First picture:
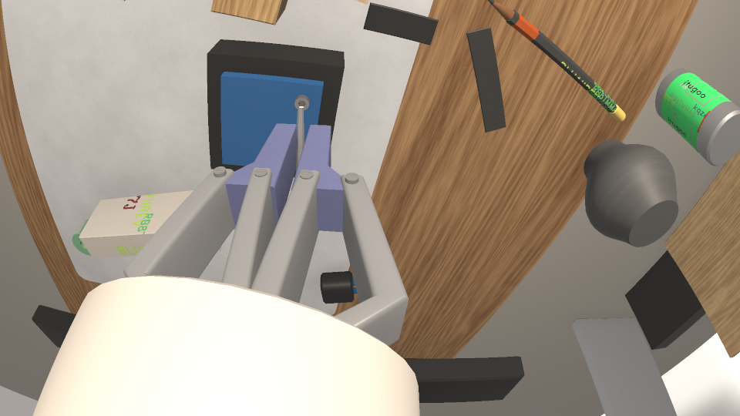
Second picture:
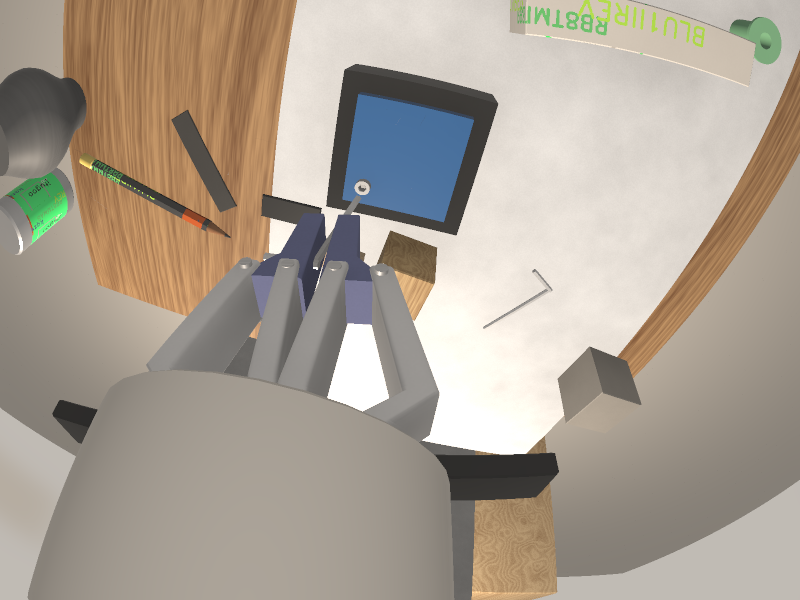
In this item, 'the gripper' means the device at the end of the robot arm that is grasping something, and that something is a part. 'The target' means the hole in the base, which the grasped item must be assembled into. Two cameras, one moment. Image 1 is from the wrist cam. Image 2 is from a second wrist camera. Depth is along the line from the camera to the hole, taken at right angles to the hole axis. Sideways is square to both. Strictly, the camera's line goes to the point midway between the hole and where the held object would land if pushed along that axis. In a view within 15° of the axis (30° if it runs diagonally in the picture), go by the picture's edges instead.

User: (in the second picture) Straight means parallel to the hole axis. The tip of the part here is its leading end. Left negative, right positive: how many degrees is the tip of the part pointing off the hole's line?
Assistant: 4°
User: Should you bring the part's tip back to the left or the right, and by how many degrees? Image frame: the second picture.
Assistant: The left, 4°
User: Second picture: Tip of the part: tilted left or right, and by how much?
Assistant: Right by 4°
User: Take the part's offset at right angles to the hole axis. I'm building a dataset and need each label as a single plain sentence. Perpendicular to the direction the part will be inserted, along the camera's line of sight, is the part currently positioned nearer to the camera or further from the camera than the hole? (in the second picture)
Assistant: It is positioned further from the camera.
